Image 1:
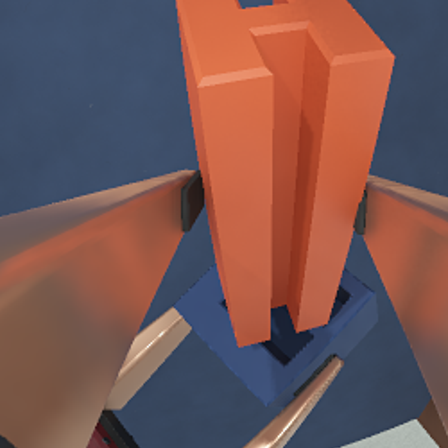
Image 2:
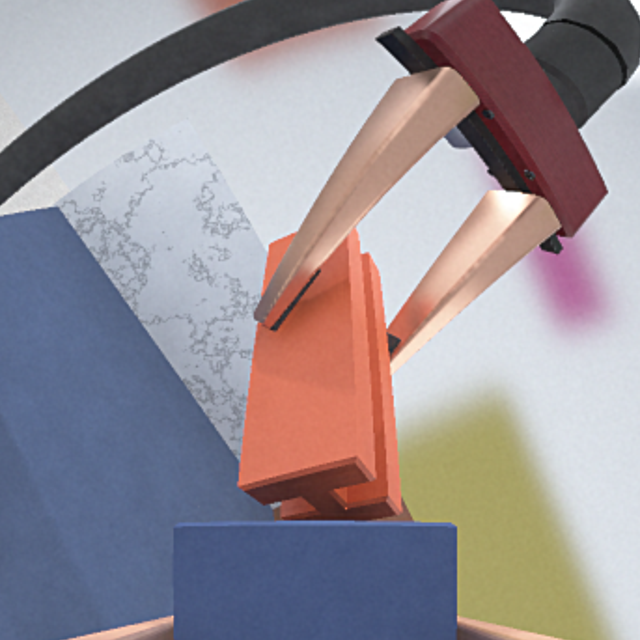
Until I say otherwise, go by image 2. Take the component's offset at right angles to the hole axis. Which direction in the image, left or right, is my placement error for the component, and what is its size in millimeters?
Left, 1.9 mm
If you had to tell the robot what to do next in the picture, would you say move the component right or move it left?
I'd say move it right.
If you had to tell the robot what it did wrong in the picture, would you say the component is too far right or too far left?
I'd say it's too far left.
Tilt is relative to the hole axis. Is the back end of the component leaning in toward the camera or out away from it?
away
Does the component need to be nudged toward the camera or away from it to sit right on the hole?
Away from it
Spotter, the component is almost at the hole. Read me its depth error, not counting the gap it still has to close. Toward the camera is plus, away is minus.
+3.6 mm
